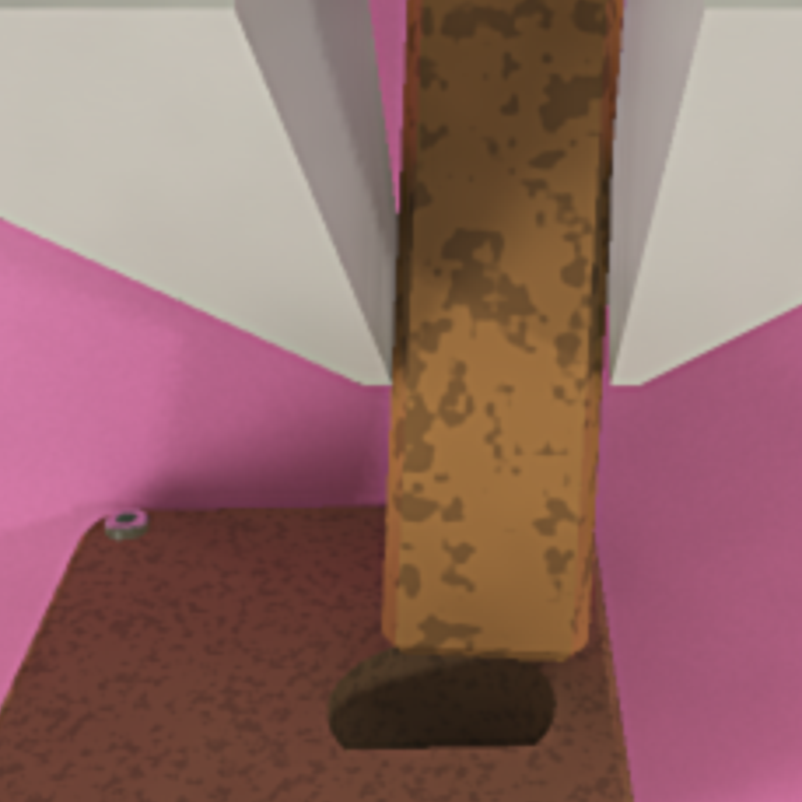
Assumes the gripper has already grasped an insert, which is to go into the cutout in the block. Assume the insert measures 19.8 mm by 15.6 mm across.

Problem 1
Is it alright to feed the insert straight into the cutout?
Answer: Not yet. Tilt the insert's rear end 4 deg to the left and 16 deg toward the viewer, pivoting on its tip. Shift the insert 4.2 mm to the left and 4.5 mm toward the viewer. Then slide it straight in.
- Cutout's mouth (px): [441, 704]
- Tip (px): [484, 642]
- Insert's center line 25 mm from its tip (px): [496, 384]
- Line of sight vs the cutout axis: 54 deg
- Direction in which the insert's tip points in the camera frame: [-0.05, 0.99, 0.10]
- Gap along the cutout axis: 3.7 mm
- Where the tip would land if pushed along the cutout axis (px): [485, 674]
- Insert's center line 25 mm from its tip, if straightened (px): [481, 406]
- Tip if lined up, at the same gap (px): [441, 671]
